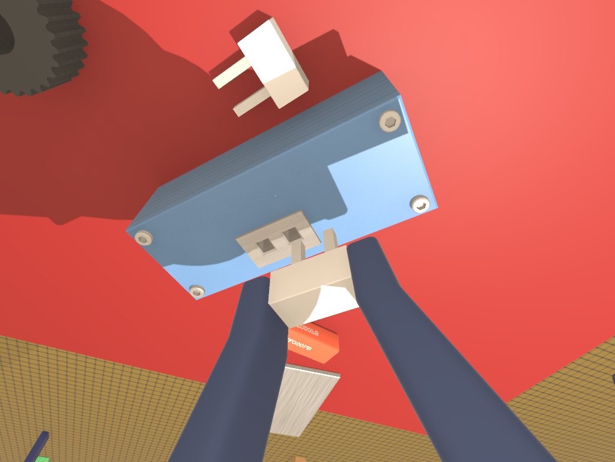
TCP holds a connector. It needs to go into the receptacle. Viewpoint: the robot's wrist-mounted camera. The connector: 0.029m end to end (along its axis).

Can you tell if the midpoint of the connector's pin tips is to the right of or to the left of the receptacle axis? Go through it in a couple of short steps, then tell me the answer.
Tip at x=313, y=238, receptacle at x=278, y=241
Gap along the axis ≈ 9.6 mm
Pushed straight in, it lands at x=313, y=223
Its miss has a component of 33.8 px right
Scale that way ≈ 2.61 px/mm
Offset = 33.8 / 2.61 = 13.0 mm
Answer: Right
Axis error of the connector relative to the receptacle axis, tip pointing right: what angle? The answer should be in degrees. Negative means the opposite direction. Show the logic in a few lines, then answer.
Tip at x=313, y=238
20 mm back along its center line: x=316, y=280
If it were straight, that would be at x=313, y=279
The difference has a component of 3.0 px right
At about 3.28 px/mm, that's 3.0 / 3.28 = 0.9 mm
Its back end leans asin(0.9 / 20) = 3° that way, so its tip points left
Answer: -3
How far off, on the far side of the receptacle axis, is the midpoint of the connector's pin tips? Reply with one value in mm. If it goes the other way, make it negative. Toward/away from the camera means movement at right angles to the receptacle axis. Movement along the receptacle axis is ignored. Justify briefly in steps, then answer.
Tip at x=313, y=238, receptacle at x=278, y=241
Gap along the axis ≈ 9.6 mm
Pushed straight in, it lands at x=313, y=223
Its miss has a component of 20.9 px to the near side
Scale that way ≈ 2.1 px/mm
Offset = 20.9 / 2.1 = 10.0 mm
Answer: -10.0
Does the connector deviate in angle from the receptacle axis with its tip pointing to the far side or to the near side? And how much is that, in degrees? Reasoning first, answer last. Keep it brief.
If it were straight, the connector would be seen about 38° from end-on
It's seen about 39° from end-on
Its back end leans 39 - 38 = 1° to the far side, so its tip points to the near side
Answer: 1° to the near side
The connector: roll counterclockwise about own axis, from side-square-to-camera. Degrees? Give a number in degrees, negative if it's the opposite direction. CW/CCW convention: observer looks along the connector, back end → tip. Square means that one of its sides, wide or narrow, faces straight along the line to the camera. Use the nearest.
21
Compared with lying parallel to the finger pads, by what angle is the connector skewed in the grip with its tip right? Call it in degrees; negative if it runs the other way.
0
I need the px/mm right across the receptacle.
2.6
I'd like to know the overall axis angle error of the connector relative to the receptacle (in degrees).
3
